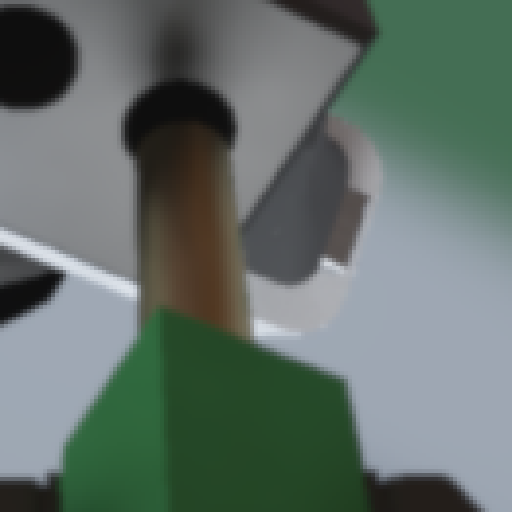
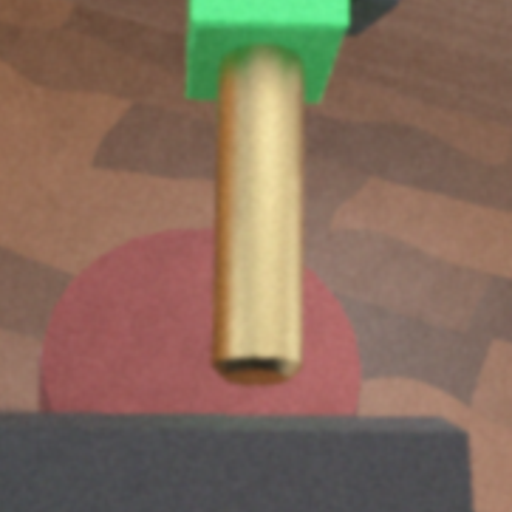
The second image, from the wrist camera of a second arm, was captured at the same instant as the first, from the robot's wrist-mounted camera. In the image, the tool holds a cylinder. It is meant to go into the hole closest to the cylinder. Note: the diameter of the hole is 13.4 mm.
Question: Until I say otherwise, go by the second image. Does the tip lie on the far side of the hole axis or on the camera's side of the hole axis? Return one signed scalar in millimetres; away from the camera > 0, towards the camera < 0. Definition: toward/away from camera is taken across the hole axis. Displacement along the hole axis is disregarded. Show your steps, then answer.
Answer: The second image: tip at (256, 378), hole at (268, 456)
The first image: tip at (182, 156), hole at (179, 130)
Let g be the gap along the axis, d the offset away from the second image's camera, and s the offset to the right in the second image
s ≈ -1.2 mm
In the second image it looks 8.8 mm out along the axis: 0.98 g - 0.18 d = 8.8
In the first image it looks 0.1 mm across the axis (right is positive): 0.63 d + 0.78 s = 0.1
Solving: g = 9.3 mm, d = 1.6 mm
Final answer: 1.6
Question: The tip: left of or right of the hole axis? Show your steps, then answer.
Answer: Tip at (256, 378), hole at (268, 456)
Gap along the axis ≈ 9.3 mm
Pushed straight in, it lands at (257, 459)
Its miss has a component of 10.9 px left
Scale that way ≈ 9.12 px/mm
Offset = 10.9 / 9.12 = 1.2 mm
Final answer: left
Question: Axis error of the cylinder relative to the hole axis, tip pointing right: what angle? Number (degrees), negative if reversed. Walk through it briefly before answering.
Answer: Tip at (256, 378)
30 mm back along its center line: (259, 135)
If it were straight, that would be at (252, 138)
The difference has a component of 7.2 px right
At about 8.4 px/mm, that's 7.2 / 8.4 = 0.9 mm
Its rear end leans asin(0.9 / 30) = 2° that way, so its tip points left
Final answer: -2
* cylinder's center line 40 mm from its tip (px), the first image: (202, 418)
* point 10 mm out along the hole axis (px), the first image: (182, 176)
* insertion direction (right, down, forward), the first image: [0.00, -0.53, 0.85]
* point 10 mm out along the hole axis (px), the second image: (266, 368)
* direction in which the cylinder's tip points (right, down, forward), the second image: [-0.04, 0.98, -0.20]
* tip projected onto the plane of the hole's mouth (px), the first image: (179, 115)
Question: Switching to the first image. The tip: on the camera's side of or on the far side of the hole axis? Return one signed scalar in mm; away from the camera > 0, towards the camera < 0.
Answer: -2.1
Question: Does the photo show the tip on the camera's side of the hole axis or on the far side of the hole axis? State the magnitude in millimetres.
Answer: camera's side, 2.1 mm
